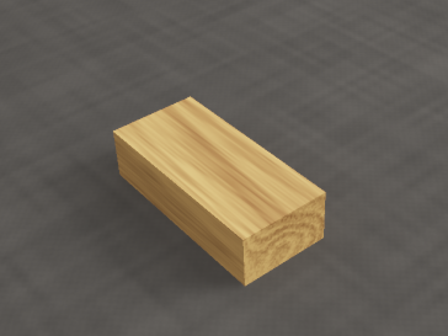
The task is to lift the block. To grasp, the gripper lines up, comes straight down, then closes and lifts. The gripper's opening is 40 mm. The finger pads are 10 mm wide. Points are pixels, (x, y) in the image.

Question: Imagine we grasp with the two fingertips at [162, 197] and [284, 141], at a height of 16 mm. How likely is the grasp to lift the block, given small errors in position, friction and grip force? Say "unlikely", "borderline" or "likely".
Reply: borderline
